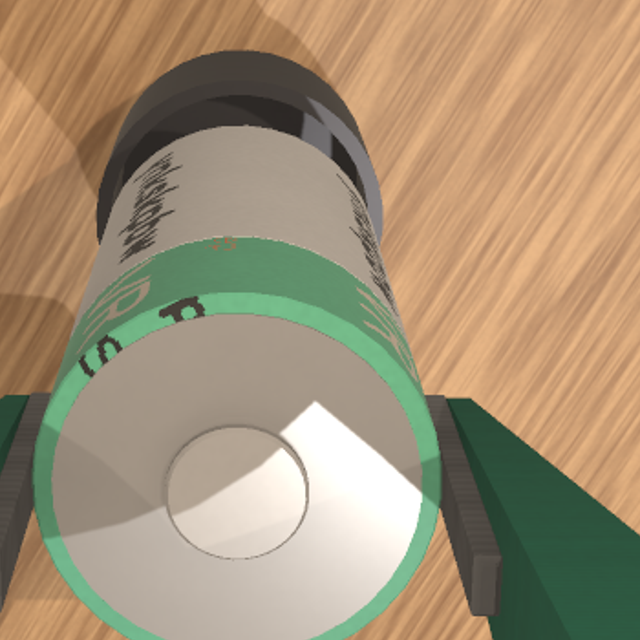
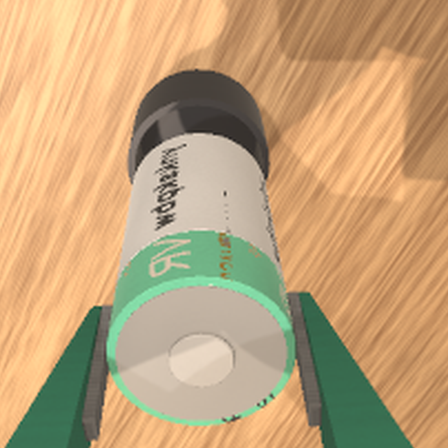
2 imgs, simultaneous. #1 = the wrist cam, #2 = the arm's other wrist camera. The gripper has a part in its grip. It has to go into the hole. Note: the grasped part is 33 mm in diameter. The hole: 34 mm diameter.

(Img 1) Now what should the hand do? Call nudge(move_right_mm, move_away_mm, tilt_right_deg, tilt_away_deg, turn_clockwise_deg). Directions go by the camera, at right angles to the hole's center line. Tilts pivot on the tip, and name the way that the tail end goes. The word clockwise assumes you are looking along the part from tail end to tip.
nudge(0.0, 0.1, 0, 0, 0)
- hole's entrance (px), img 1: (239, 221)
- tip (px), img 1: (239, 258)
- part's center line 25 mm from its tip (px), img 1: (238, 330)
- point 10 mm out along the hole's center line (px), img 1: (239, 243)
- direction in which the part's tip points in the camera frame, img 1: [0.00, -0.26, 0.97]
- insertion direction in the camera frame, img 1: [0.00, -0.26, 0.97]
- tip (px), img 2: (199, 194)
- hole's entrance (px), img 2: (198, 166)
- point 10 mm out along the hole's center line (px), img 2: (198, 183)
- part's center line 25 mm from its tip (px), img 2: (199, 248)
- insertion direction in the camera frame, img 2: [-0.01, -0.48, 0.88]
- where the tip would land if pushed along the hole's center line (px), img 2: (198, 166)
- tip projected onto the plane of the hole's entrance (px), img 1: (239, 220)
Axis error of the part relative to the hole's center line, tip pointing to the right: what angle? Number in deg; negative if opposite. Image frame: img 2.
0
